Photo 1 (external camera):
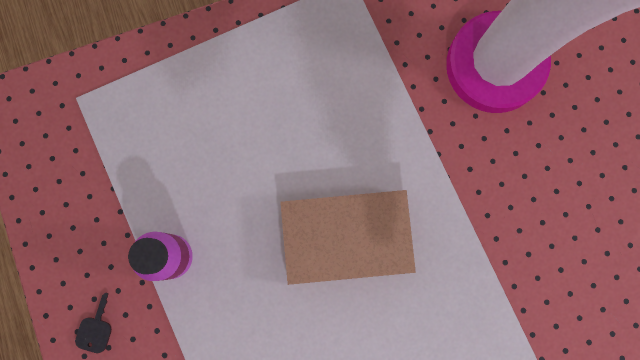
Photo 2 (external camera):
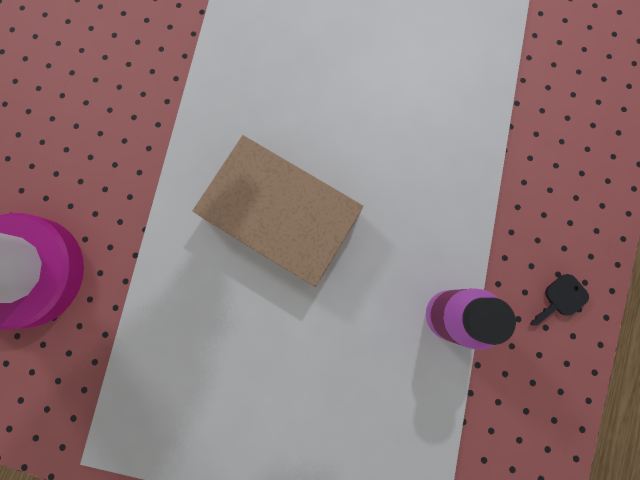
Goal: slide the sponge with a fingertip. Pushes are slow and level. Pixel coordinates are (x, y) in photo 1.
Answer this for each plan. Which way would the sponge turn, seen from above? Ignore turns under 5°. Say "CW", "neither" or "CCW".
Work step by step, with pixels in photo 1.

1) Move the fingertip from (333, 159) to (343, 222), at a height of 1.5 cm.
Center of mass: (346, 237)
Looking along the push, its line passes 0.1 cm right of the center of mass.
That leaves almost no lever to turn it.
Answer: neither
